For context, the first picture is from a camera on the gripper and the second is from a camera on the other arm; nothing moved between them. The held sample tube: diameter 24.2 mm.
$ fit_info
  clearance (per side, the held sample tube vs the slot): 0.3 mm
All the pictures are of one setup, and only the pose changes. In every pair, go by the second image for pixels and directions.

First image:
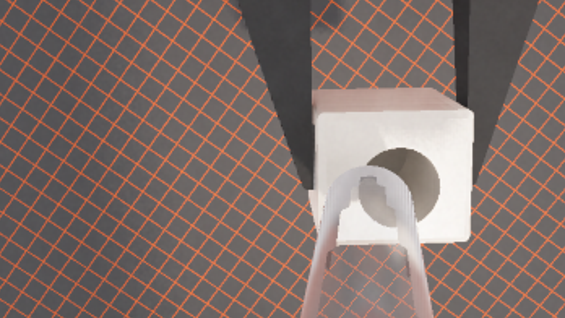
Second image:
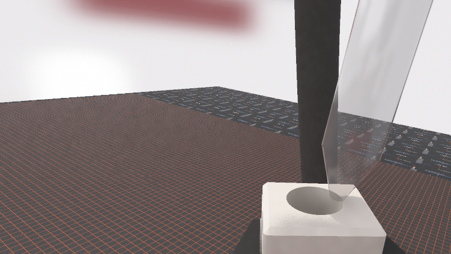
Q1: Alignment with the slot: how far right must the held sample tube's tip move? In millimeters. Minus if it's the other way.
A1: -9.2
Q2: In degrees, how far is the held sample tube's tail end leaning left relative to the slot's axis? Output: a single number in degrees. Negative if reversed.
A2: -7.2
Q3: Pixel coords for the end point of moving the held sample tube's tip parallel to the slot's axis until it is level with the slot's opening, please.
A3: [336, 200]

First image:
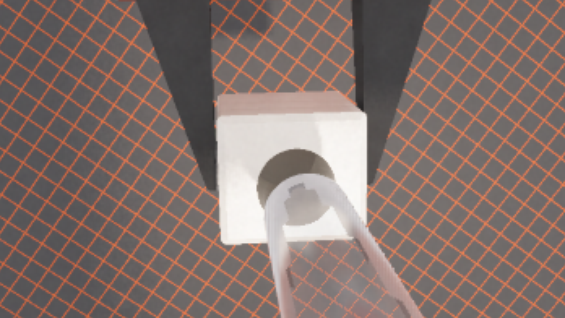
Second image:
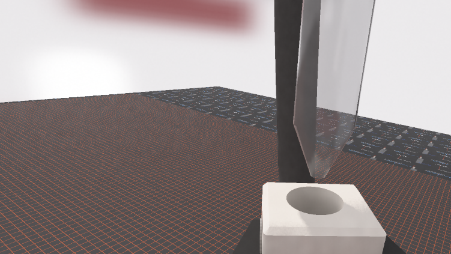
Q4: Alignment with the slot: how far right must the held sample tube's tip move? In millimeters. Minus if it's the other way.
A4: 0.0
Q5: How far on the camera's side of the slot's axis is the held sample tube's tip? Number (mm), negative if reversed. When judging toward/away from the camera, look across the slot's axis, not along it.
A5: 0.0
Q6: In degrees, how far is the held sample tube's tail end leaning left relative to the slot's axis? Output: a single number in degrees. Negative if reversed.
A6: 0.0
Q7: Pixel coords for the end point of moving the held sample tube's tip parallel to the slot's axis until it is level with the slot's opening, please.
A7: [314, 199]

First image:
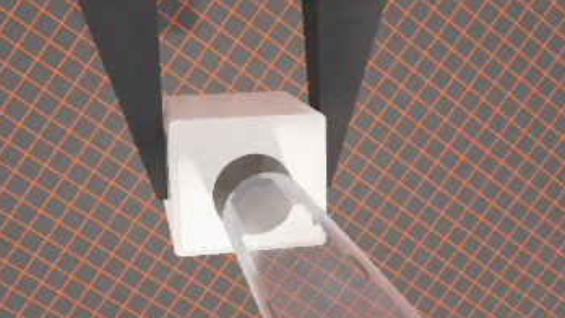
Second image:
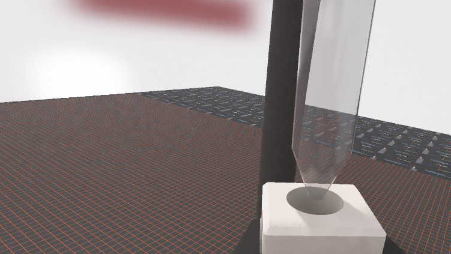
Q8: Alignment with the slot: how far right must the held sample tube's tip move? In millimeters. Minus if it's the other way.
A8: -0.2
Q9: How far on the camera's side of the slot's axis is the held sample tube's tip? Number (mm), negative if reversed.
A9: -0.1
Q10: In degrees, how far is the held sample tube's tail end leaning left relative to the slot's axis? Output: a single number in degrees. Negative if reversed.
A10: 0.0
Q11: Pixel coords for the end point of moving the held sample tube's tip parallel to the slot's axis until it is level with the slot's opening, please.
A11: [315, 199]

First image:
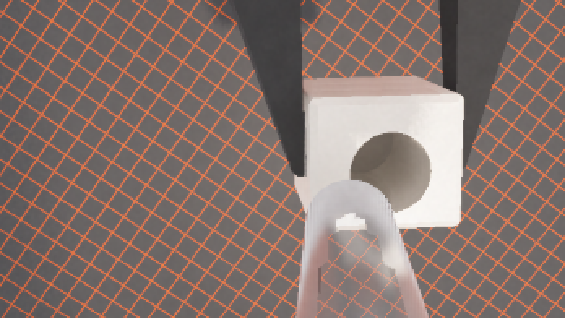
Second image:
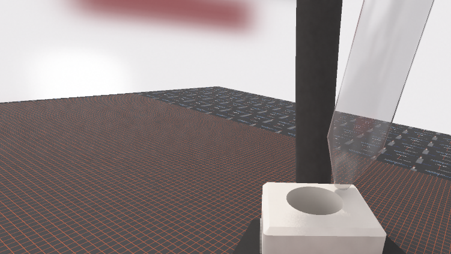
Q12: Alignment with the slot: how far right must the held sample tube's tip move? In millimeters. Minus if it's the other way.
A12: -10.6
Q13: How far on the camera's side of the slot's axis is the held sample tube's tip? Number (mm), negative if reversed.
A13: -11.9
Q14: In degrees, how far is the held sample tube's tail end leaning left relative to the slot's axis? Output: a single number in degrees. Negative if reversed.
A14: -7.4
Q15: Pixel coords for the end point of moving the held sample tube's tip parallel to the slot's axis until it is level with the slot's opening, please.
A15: [340, 191]

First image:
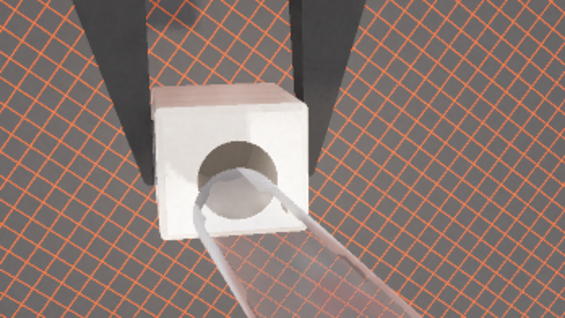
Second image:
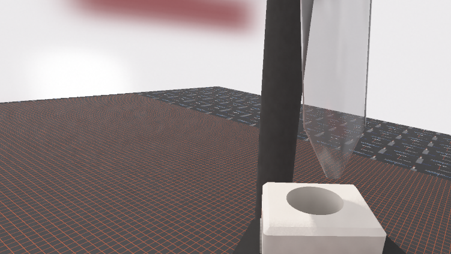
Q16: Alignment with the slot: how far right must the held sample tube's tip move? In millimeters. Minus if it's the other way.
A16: -6.4
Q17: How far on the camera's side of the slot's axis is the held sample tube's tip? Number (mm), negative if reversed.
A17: -1.8
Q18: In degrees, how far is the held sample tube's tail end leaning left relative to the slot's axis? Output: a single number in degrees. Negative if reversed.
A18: +6.6
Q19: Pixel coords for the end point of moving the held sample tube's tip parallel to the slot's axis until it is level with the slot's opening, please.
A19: [329, 199]

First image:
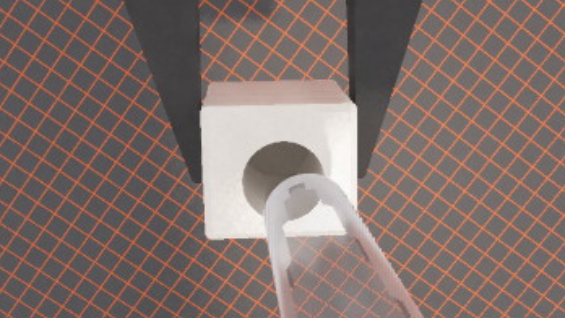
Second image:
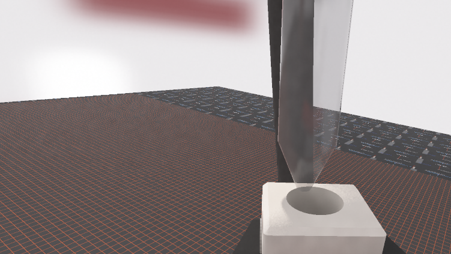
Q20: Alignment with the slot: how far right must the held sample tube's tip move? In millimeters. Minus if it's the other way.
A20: +5.4
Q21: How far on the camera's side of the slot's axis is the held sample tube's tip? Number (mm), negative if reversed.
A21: -2.9
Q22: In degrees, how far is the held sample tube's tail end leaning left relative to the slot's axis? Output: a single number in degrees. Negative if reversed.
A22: +1.3
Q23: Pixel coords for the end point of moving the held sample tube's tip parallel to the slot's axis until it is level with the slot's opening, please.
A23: [303, 194]
